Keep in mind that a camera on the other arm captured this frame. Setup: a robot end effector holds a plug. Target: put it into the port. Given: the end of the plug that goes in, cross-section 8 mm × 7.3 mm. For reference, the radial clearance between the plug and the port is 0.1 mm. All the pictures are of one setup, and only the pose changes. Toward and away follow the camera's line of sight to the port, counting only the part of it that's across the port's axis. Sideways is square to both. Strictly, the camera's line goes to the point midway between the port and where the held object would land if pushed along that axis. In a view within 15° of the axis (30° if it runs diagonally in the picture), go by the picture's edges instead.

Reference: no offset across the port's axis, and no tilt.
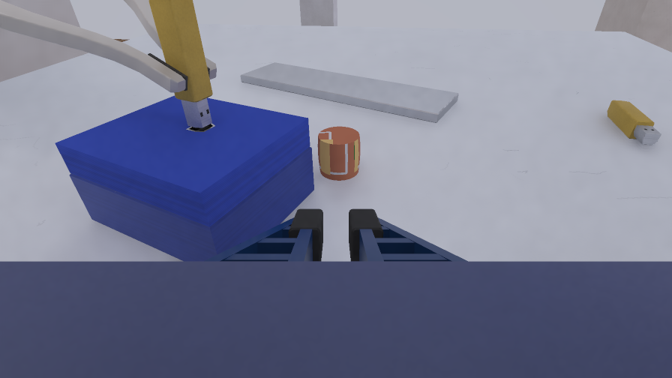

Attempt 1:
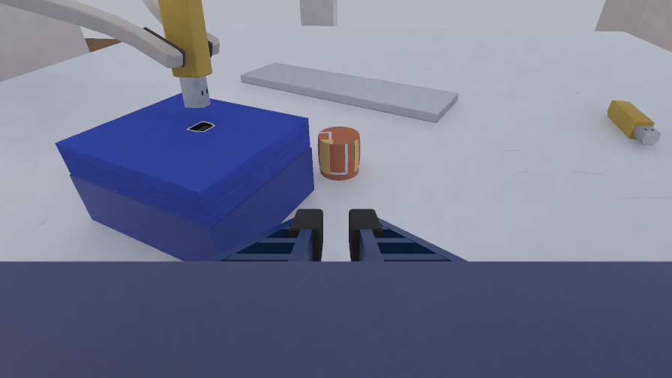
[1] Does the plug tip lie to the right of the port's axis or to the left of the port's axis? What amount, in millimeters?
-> 1 mm right
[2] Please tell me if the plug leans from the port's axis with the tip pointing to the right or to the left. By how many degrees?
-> 4° left
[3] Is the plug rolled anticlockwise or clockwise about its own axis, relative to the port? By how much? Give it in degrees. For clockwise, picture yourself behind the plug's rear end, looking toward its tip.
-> 16° anticlockwise
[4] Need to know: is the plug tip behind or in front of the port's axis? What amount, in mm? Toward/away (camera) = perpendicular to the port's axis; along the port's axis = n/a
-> 4 mm in front
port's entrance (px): (202, 127)

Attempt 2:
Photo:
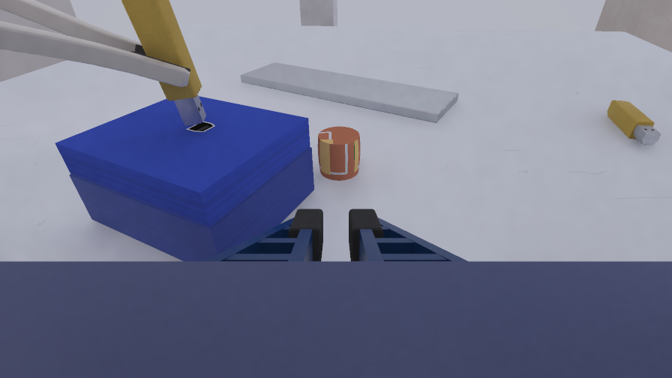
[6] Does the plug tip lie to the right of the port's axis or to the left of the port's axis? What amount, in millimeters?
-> 2 mm left
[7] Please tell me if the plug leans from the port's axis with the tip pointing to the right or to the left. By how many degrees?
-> 8° right
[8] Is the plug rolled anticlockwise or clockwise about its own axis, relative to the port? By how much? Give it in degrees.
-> 30° anticlockwise
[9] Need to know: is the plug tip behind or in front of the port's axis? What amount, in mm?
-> 2 mm in front
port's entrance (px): (202, 127)

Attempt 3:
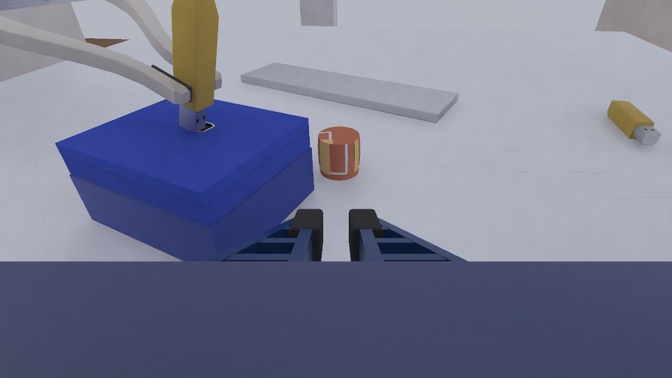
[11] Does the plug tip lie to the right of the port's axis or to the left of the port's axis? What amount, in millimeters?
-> 3 mm left
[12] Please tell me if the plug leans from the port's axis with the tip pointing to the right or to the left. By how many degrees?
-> 12° left
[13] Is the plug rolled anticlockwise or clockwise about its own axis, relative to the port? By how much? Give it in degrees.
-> 0°
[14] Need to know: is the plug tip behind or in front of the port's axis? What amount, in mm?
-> 2 mm in front
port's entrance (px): (202, 127)

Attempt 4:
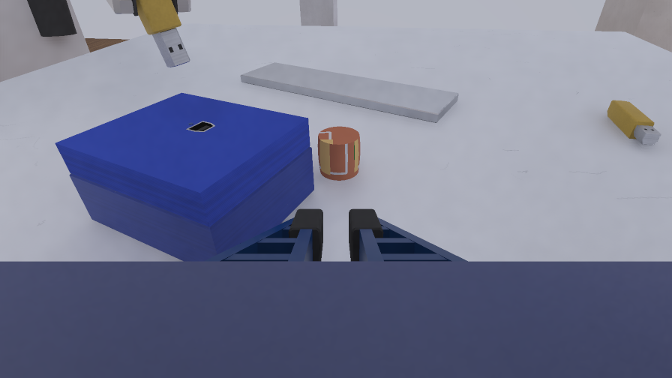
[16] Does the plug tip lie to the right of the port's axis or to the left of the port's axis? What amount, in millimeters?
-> 2 mm left
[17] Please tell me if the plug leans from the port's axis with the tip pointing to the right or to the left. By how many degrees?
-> 11° right
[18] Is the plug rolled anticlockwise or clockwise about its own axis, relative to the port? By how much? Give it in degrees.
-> 23° clockwise
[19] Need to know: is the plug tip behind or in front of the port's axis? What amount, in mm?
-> 3 mm in front
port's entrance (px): (202, 127)
